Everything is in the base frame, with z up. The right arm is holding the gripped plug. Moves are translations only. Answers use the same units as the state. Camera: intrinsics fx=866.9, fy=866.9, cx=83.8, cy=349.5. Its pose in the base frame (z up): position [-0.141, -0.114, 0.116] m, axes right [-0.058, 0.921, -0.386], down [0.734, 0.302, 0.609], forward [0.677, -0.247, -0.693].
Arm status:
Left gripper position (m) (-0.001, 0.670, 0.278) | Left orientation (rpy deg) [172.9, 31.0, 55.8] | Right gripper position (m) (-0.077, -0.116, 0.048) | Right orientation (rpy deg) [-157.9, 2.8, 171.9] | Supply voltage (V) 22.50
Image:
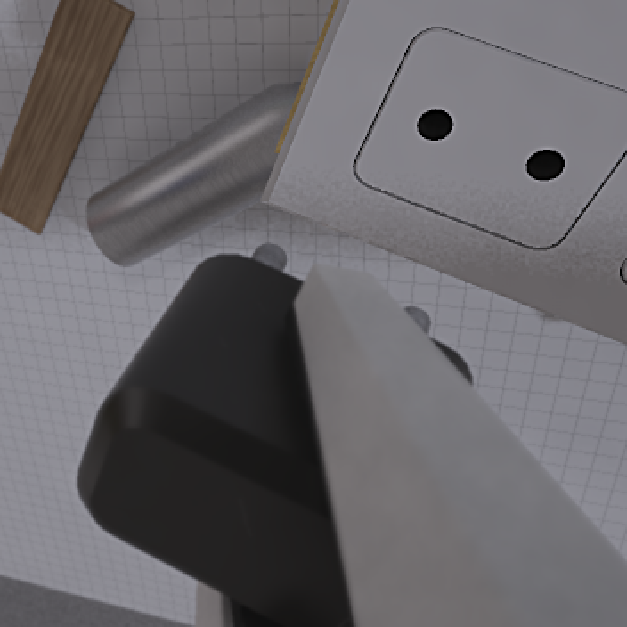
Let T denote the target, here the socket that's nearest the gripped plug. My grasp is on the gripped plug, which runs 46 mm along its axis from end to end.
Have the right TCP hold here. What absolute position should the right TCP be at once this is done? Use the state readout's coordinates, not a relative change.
(-0.077, -0.116, 0.048)
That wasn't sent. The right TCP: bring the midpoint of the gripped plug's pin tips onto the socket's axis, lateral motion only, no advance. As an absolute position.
(-0.074, -0.100, 0.048)
